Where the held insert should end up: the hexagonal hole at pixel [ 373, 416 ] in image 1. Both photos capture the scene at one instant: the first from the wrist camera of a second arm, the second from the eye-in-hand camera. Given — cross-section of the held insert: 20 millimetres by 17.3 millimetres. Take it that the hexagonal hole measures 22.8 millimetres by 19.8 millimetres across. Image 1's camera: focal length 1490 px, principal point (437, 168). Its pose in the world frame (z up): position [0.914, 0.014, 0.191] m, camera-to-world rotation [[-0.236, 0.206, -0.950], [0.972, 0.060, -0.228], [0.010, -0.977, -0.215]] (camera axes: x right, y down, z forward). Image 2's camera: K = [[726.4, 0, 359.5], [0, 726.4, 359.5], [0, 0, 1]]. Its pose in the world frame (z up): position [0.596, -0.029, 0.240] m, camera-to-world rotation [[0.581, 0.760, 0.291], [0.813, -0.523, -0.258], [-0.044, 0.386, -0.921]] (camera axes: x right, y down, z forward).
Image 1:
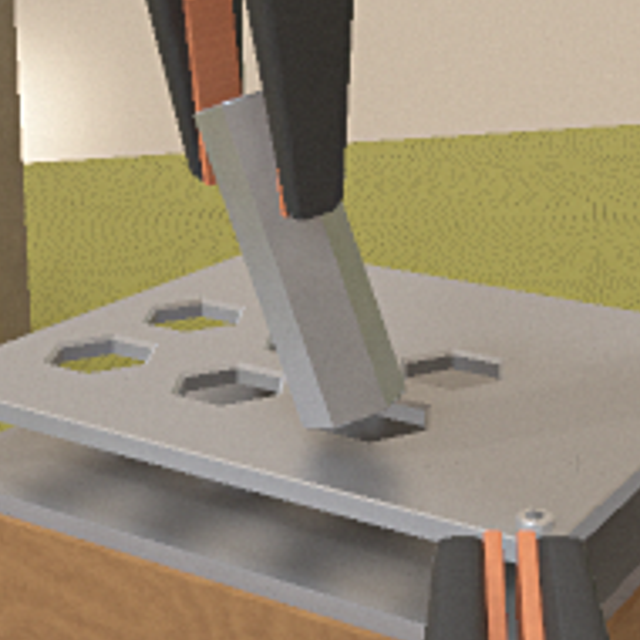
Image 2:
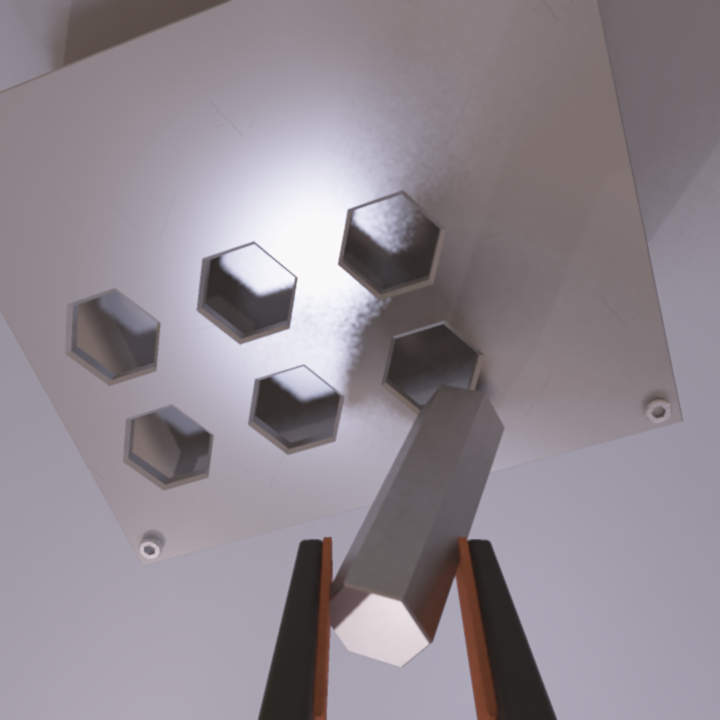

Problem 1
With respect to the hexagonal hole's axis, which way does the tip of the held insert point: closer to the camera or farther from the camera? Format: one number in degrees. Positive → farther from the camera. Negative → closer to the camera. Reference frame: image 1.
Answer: -8.7
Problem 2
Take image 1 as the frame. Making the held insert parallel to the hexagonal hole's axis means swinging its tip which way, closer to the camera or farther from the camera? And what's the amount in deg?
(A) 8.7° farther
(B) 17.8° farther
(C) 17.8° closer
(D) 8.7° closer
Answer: A
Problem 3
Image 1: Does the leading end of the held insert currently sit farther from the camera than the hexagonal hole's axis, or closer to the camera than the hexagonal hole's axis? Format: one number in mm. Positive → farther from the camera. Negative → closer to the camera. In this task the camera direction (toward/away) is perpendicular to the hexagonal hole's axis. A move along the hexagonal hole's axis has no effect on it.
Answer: -11.2
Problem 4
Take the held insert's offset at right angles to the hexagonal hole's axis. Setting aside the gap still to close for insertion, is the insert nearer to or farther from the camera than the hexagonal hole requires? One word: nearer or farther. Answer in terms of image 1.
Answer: nearer
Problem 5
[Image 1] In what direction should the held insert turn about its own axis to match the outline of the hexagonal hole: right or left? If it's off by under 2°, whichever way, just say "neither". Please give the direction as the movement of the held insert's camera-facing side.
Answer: Right
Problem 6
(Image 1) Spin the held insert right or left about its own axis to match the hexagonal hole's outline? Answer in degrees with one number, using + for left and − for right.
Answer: -19.3
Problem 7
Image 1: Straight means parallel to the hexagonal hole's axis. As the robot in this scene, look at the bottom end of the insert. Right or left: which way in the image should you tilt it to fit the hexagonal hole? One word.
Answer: left
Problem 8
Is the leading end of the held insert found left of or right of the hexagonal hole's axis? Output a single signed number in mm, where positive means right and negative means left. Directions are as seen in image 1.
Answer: -3.1
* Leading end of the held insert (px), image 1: (356, 410)
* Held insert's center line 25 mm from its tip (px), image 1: (311, 281)
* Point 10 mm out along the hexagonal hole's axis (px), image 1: (373, 366)
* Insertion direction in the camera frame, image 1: [-0.01, 0.98, 0.21]
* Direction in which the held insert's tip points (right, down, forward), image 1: [0.32, 0.94, 0.08]
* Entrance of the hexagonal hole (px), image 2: (432, 370)
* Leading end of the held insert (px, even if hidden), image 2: (461, 418)
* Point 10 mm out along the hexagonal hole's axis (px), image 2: (434, 388)
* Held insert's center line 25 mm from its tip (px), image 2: (432, 488)
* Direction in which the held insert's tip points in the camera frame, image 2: [0.35, -0.51, 0.79]
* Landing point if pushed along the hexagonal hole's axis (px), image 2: (459, 407)
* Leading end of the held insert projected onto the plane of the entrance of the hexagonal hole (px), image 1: (356, 439)
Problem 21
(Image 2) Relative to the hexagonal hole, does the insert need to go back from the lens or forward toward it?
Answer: Forward toward the lens, 10.5 mm.
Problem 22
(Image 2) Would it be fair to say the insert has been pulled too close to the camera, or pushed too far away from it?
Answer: pushed
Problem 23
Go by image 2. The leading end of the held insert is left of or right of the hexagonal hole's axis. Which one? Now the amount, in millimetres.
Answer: 5.1 mm right
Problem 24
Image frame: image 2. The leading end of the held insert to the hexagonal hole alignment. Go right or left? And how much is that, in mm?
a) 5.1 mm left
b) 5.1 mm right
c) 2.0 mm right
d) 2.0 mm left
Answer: a
